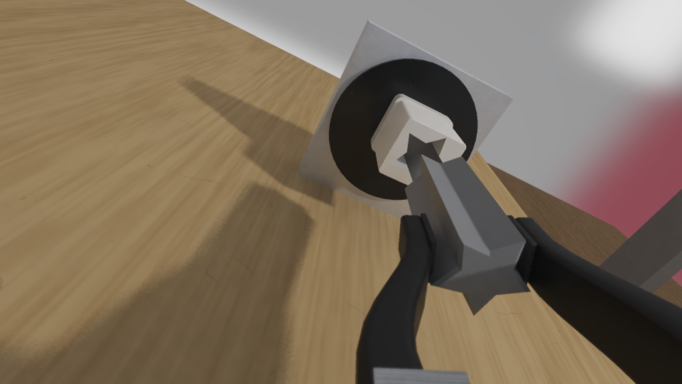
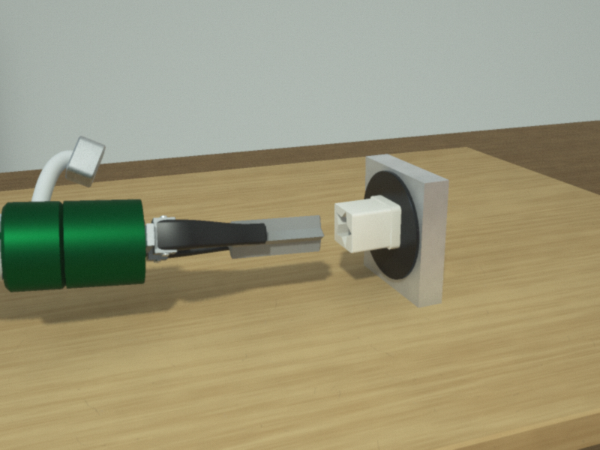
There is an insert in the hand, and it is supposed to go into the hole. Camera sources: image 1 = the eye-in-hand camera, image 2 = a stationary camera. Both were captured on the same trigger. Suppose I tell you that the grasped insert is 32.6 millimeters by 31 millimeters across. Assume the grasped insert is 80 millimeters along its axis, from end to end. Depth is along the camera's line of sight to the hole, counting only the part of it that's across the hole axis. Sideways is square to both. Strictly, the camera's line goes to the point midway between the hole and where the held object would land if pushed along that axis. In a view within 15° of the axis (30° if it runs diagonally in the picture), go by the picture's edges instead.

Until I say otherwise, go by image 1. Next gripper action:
Swing the insert's rear end 4.3° away from the camera, pivoting on its leading end. Twist it 5.8° clockwise, as seen from its rear end. Shift the insert 0.28 cm left and 0.21 cm towards the camera. Then push it straight in.
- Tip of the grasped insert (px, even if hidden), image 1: x=437, y=179
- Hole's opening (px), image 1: x=421, y=159
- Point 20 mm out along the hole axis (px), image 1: x=428, y=174
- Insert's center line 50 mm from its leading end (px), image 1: x=461, y=229
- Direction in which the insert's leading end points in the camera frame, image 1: [0.06, -0.42, 0.91]
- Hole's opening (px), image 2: x=343, y=227
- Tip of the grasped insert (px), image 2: x=318, y=231
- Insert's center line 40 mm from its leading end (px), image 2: x=275, y=235
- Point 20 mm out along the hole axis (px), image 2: x=322, y=231
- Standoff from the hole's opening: 2.53 cm
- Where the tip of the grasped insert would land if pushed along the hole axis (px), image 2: x=344, y=228
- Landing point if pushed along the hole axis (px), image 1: x=427, y=160
